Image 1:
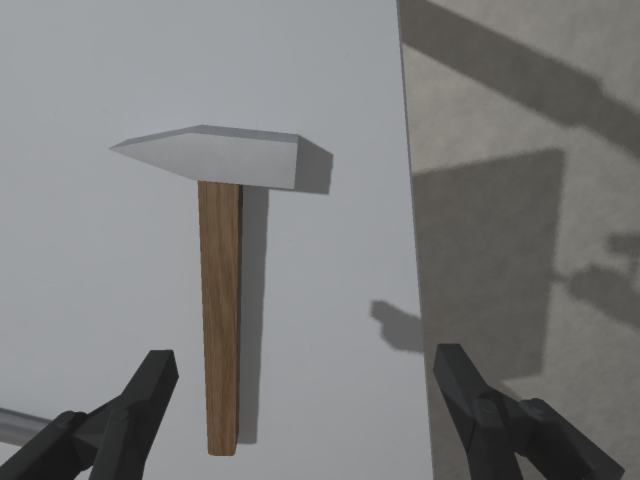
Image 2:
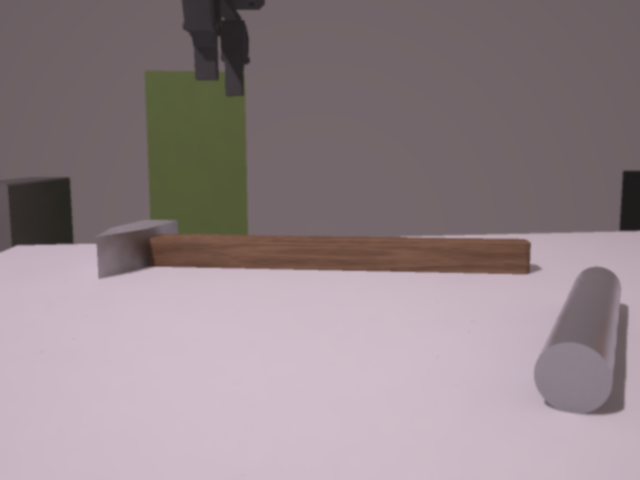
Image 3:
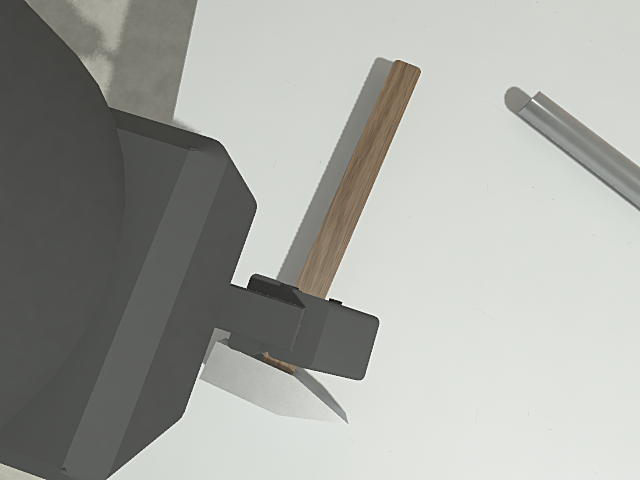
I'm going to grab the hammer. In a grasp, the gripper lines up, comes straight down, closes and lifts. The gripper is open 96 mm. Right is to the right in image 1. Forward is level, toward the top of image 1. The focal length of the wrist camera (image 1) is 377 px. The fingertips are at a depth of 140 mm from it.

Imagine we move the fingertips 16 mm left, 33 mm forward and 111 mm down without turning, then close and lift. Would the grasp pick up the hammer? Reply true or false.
true

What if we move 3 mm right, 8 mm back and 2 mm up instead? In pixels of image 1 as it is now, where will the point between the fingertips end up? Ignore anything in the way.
[314, 381]

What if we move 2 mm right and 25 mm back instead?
[312, 407]

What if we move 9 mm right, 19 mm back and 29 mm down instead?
[326, 346]

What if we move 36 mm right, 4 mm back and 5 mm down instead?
[399, 357]
